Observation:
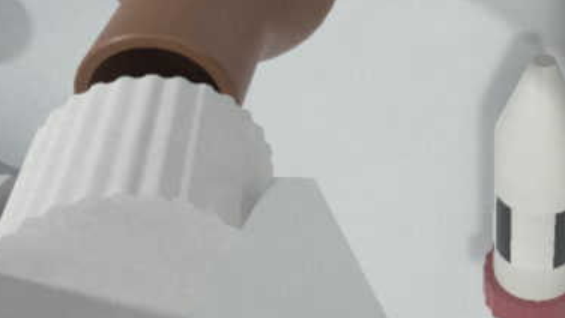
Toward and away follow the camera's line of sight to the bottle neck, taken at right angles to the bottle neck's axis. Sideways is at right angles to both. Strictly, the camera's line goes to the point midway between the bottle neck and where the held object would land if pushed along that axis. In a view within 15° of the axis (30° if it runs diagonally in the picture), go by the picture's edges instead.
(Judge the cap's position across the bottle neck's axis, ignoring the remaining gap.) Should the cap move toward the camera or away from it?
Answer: toward
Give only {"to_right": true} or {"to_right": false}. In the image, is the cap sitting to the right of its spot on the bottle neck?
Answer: {"to_right": true}
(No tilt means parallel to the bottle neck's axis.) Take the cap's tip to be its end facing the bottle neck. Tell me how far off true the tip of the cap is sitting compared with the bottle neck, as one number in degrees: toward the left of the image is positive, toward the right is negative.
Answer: 8°
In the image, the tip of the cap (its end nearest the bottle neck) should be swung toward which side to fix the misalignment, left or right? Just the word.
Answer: right
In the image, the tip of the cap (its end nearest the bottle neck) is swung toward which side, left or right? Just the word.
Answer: left
